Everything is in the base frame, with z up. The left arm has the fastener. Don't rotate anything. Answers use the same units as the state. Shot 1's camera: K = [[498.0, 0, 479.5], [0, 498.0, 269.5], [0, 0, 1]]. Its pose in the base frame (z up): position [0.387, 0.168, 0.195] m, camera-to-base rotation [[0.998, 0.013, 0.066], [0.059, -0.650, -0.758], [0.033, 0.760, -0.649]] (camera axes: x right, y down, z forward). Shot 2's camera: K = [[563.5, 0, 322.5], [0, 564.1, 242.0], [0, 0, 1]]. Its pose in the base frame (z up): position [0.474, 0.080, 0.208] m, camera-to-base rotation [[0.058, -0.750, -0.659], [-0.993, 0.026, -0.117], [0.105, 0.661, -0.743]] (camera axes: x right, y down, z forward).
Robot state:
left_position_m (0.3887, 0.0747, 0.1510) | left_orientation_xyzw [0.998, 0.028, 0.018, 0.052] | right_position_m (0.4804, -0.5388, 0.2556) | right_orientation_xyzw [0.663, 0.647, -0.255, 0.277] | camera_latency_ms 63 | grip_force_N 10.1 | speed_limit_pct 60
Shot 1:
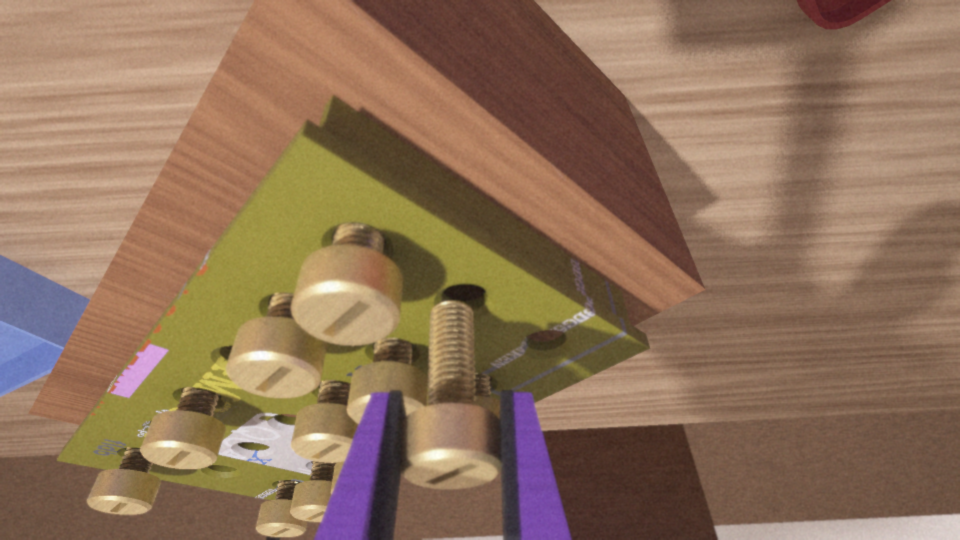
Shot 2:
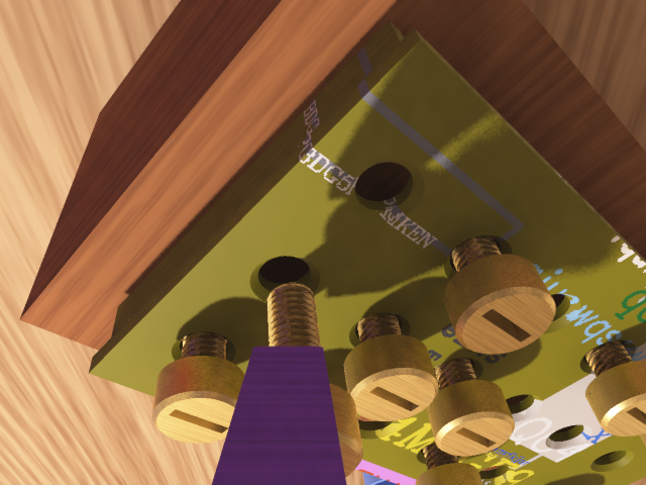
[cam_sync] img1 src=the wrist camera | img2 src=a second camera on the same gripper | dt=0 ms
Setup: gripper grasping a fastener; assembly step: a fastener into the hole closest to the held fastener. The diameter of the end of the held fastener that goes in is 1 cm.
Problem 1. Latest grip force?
10.1 N
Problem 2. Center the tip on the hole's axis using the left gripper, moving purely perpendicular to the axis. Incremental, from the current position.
(0.0030, 0.0011, 0.0000)
